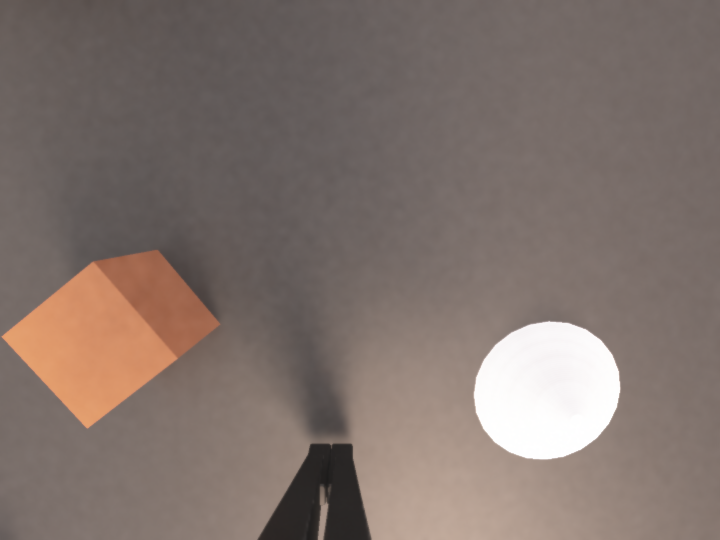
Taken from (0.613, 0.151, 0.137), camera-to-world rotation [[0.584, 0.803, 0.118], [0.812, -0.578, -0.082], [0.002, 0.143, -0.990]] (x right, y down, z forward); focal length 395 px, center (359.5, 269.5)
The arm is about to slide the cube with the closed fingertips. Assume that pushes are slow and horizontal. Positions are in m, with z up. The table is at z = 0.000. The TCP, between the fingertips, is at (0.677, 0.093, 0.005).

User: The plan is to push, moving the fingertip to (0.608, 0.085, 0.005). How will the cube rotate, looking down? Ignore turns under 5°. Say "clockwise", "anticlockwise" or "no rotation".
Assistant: anticlockwise

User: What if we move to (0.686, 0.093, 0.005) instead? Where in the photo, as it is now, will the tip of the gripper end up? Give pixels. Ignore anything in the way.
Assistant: (346, 470)
